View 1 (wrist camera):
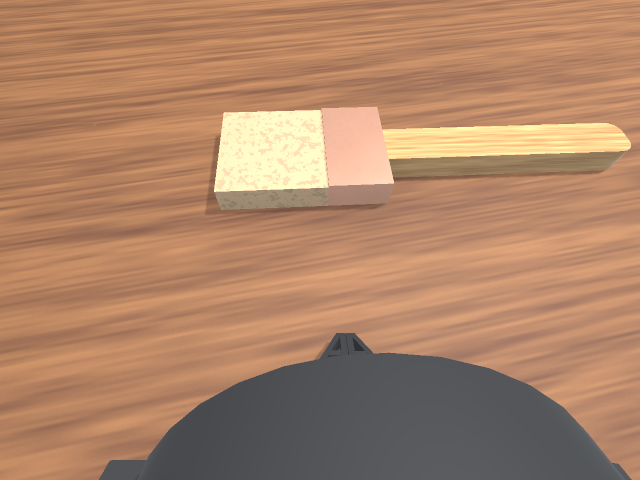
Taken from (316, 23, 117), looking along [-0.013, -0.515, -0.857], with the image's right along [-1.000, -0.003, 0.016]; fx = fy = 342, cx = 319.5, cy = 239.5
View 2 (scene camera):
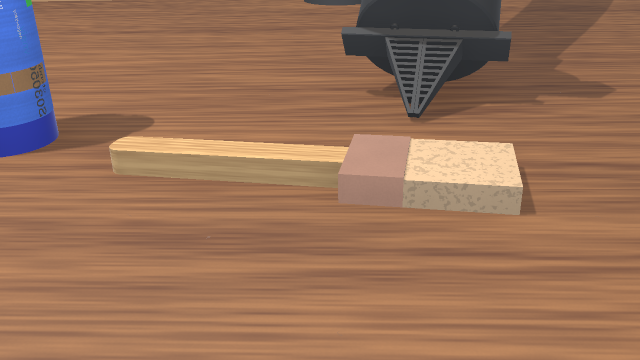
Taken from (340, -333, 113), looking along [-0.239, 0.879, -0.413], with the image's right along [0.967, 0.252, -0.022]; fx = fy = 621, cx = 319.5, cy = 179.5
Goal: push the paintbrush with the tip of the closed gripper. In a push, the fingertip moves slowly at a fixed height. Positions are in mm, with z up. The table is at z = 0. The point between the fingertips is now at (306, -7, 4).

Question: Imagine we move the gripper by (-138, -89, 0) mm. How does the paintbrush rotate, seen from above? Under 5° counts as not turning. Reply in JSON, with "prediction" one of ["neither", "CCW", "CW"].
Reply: {"prediction": "neither"}
